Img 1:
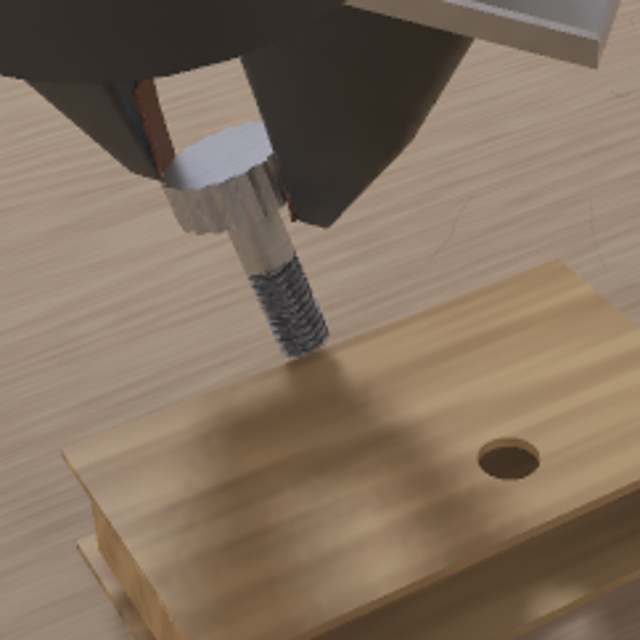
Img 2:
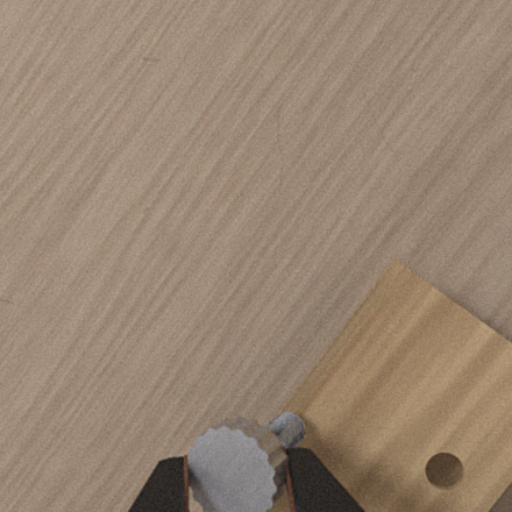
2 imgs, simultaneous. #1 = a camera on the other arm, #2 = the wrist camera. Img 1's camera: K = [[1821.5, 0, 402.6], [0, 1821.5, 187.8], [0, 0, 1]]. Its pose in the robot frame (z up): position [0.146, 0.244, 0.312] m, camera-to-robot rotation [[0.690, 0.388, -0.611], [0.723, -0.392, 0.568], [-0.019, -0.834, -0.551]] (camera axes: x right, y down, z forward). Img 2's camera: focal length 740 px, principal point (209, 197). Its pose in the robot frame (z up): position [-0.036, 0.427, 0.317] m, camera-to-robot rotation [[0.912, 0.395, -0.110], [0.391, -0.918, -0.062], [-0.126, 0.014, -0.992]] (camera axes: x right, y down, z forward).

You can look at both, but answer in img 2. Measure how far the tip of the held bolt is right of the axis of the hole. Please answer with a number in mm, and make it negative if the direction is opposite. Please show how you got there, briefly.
Tip at (289, 428), hole at (444, 471)
Gap along the axis ≈ 2.8 mm
Pushed straight in, it lands at (290, 424)
Its miss has a component of 139.3 px left
Scale that way ≈ 4.4 px/mm
Offset = 139.3 / 4.4 = 31.7 mm
=> -31.7

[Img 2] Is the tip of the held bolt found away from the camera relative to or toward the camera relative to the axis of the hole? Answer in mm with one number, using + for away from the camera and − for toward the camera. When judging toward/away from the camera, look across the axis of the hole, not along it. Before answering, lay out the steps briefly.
Img 2: tip at (289, 428), hole at (444, 471)
Img 1: tip at (305, 343), hole at (508, 458)
Let g be the gap along the axis, d the offset away from img 2's camera, and s the offset to the right in img 2
s ≈ -31.6 mm
In img 2 it looks -20.9 mm out along the axis: 0.38 g + 0.9 d + 0.2 s = -20.9
In img 1 it looks 15.7 mm out along the axis: 0.74 g - 0.66 d - 0.07 s = 15.7
Solving: g = 2.7 mm, d = -17.4 mm
=> -17.4

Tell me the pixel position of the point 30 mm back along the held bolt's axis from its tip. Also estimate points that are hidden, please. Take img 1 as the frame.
(229, 166)

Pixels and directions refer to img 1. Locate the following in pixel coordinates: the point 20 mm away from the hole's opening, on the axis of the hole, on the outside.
(510, 342)

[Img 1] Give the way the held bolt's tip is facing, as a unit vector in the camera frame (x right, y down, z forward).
[0.33, 0.85, 0.40]

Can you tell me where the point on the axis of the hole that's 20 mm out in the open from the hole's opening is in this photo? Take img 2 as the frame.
(463, 509)

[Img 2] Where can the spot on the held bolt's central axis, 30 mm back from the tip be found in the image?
(233, 473)

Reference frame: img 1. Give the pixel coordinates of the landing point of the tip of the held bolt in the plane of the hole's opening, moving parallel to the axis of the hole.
(306, 358)
